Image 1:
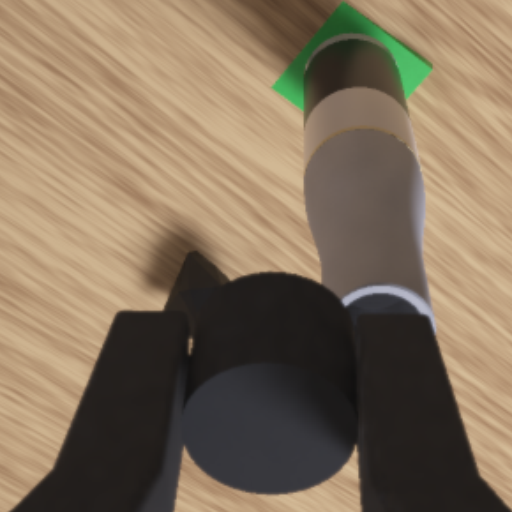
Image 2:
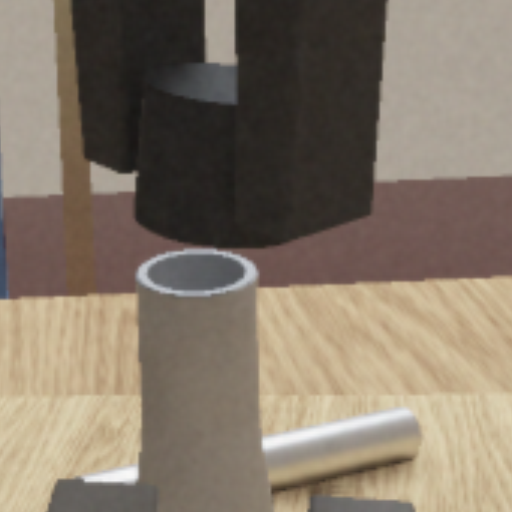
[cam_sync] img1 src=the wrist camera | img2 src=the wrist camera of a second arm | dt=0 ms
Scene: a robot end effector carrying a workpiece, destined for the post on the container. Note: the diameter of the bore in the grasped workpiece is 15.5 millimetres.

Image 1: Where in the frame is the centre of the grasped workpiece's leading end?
(274, 334)

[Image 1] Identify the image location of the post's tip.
(379, 333)

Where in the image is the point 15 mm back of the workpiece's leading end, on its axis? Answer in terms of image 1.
(269, 427)

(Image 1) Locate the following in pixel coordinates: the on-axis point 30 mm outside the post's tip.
(396, 487)

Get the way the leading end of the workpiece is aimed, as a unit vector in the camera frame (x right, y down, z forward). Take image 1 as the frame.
[0.01, -0.50, 0.87]

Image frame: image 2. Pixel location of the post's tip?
(196, 271)

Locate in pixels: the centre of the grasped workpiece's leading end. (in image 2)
(218, 223)

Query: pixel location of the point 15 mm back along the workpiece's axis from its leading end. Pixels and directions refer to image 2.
(231, 89)

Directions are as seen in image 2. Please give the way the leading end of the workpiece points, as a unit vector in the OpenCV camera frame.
[-0.07, 0.93, 0.35]

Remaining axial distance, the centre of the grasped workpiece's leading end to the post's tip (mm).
12.0 mm

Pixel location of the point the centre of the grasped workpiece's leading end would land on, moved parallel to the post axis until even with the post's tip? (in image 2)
(220, 322)

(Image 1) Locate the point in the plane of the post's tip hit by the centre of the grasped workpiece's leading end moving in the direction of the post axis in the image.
(276, 283)

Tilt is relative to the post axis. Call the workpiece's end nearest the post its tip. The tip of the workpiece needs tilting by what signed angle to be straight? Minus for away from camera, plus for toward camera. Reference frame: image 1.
-8°

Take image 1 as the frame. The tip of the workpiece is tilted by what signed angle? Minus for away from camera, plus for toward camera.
+8°

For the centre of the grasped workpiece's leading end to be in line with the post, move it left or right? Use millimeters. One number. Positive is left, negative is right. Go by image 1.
-12.8

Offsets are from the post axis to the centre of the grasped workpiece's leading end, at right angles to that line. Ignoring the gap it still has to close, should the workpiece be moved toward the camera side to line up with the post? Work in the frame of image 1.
No

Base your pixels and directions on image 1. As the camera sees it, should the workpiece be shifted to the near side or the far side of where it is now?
the far side

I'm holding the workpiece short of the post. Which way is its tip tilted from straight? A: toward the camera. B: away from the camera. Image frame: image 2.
A
